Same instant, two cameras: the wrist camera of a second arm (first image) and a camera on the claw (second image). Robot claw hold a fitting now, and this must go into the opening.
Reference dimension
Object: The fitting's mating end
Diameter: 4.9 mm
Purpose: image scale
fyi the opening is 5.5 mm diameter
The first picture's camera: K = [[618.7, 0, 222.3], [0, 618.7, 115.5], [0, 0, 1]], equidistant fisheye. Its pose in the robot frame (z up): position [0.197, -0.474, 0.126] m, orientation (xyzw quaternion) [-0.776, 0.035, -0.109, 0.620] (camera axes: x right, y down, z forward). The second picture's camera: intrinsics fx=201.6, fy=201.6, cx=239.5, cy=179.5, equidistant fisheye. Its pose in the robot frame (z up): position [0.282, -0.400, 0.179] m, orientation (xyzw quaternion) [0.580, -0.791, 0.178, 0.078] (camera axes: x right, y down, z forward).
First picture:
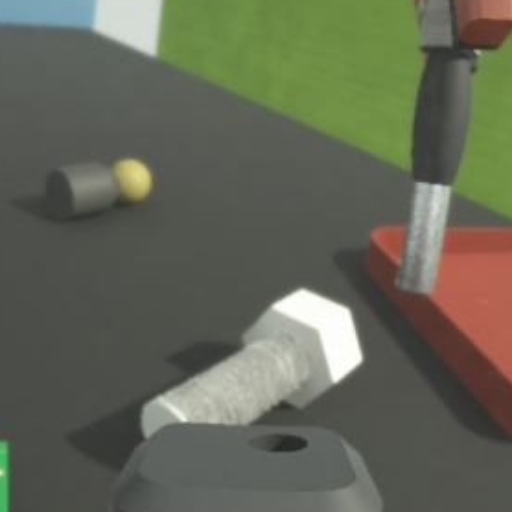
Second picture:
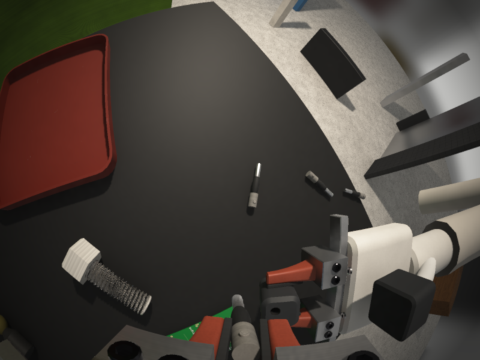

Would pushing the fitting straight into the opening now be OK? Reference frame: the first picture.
Not yet. Tilt the fitting's rear end 8 deg left and 6 deg farther from the camera, pivoting on its leading end. Shift the fitting 13.7 mm left and 21.8 mm closer to the camera. Then slide it straight in.

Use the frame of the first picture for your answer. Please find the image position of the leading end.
(414, 289)

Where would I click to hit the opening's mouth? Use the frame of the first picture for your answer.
(277, 442)

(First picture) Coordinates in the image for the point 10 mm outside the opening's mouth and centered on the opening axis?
(283, 341)

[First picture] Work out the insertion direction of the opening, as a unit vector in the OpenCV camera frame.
[-0.04, 0.98, -0.19]

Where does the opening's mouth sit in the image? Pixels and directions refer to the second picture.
(275, 311)

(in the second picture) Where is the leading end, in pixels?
(237, 298)

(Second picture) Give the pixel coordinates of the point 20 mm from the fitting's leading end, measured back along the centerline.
(240, 318)

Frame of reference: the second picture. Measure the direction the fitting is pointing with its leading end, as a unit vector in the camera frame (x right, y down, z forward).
[-0.07, 0.20, 0.98]

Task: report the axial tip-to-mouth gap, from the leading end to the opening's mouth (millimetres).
13.4

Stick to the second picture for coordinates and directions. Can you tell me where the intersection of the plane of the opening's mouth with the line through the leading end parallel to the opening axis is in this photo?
(238, 286)

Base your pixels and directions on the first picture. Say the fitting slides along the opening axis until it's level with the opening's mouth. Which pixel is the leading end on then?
(408, 392)

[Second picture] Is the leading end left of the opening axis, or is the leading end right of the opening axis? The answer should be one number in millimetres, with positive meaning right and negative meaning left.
-18.7

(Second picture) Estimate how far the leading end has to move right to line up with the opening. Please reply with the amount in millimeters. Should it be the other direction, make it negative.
18.7
